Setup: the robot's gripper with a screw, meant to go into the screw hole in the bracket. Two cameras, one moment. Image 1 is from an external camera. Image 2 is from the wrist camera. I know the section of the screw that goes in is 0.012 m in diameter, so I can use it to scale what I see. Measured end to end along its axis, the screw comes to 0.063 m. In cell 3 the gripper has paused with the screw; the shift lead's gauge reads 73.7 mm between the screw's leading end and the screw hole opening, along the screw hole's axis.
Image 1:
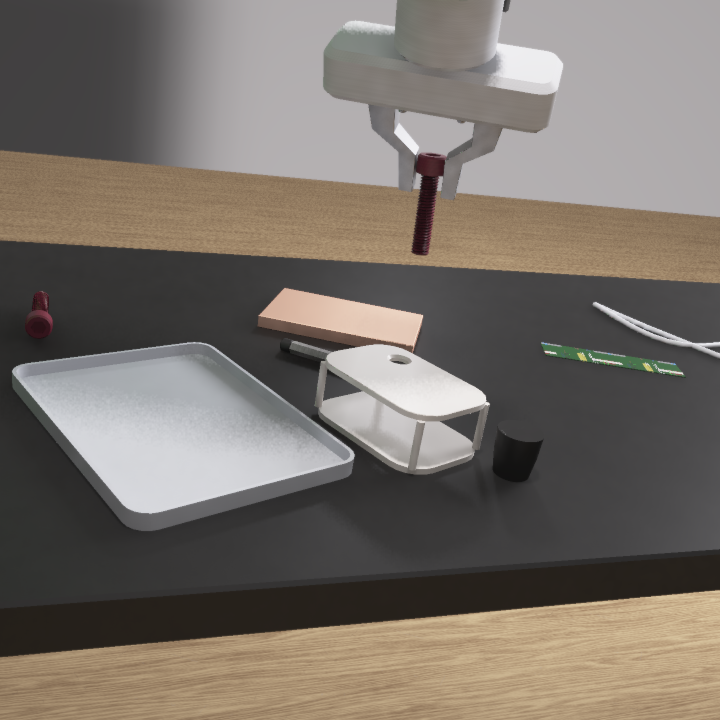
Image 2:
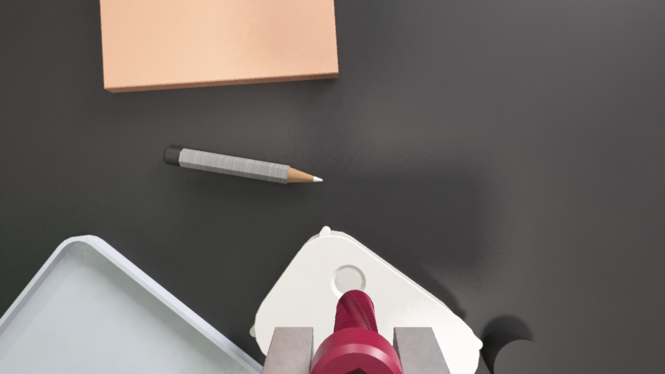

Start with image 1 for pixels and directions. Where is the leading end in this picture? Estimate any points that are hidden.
(419,253)

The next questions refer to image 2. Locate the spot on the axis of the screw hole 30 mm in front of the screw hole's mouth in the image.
(350,294)

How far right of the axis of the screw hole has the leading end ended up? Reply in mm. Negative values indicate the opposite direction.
0.2

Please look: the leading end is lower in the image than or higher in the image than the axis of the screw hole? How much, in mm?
4.7 mm higher

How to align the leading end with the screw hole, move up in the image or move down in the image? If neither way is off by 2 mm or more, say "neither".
down

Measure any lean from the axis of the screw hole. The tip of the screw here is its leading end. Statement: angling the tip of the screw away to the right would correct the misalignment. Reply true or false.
false

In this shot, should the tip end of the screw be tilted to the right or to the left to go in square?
It should be tilted to the left.

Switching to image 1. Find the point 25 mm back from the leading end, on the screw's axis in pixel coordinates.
(424,215)

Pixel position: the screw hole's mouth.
(399,359)

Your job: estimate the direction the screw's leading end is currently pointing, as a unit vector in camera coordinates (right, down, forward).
[-0.10, 0.91, 0.40]

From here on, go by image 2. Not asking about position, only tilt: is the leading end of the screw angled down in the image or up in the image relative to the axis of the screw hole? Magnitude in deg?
1.8° up

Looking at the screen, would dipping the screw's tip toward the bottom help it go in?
Yes

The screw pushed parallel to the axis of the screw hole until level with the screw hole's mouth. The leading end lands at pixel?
(348,272)

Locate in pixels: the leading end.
(355,307)

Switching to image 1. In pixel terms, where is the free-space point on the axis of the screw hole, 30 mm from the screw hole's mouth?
(406,318)

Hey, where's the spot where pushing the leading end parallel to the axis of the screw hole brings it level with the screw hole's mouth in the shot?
(400,357)

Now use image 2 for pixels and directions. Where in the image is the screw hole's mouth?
(348,282)

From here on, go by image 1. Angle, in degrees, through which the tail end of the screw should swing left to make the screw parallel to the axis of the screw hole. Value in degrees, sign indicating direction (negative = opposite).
-2.5

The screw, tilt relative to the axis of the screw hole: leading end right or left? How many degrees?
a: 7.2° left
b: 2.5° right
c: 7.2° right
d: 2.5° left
b
